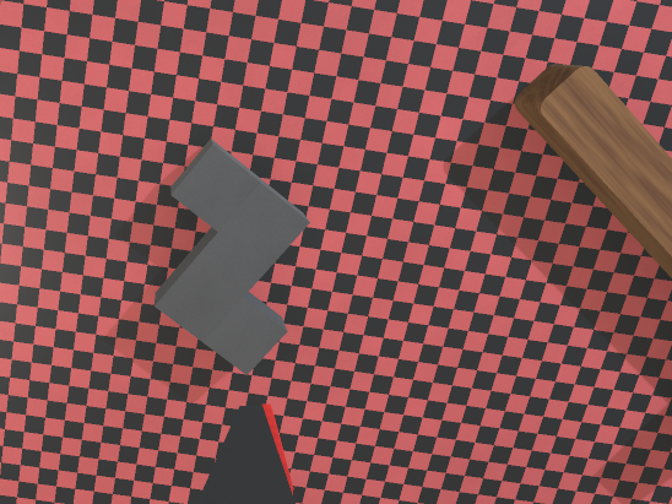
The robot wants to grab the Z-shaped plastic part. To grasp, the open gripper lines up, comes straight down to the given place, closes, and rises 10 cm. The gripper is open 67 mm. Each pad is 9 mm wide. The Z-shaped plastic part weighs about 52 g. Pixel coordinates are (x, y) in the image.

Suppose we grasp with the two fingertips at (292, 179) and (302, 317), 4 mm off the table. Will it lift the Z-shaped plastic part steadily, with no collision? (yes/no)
no
